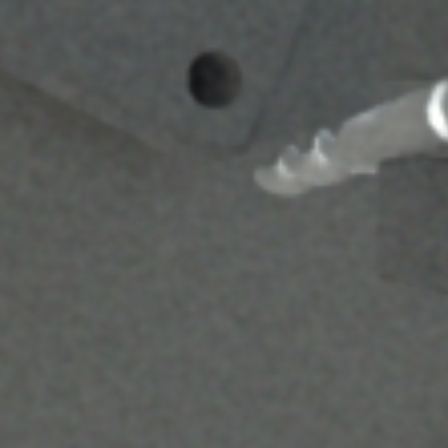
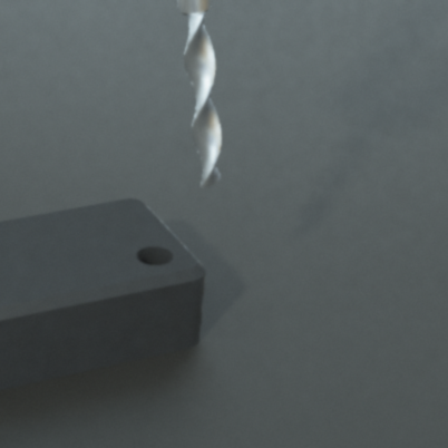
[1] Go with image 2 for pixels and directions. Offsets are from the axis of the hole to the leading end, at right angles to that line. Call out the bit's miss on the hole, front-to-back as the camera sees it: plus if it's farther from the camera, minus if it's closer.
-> -6.7 mm
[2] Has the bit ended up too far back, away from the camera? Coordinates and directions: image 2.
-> No
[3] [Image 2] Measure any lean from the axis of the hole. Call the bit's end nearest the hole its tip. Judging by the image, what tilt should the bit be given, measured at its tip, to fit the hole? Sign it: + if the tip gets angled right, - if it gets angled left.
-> -8.6°
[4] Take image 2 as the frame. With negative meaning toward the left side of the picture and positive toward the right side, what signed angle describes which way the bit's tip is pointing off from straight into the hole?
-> +8.6°
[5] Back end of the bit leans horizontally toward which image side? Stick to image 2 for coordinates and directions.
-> Left
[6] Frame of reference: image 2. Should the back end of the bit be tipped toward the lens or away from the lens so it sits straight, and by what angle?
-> Away from the lens, 1.8°
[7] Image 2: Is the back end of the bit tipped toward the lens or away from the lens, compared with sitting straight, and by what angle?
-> Toward the lens, 1.8°
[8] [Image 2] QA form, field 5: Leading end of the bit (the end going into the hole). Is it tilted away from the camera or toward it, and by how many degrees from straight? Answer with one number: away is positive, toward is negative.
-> 1.8°
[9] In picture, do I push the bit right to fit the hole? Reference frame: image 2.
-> No
